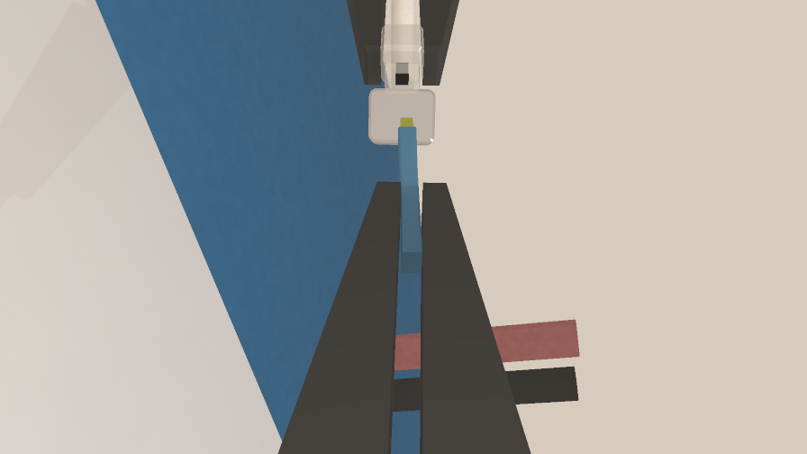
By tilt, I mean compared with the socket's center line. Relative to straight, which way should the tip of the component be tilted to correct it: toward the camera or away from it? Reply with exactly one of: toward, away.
away
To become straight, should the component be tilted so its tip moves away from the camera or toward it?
It should be tilted so its tip moves away from the camera.
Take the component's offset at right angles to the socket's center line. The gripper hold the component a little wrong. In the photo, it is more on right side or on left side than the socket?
Right side
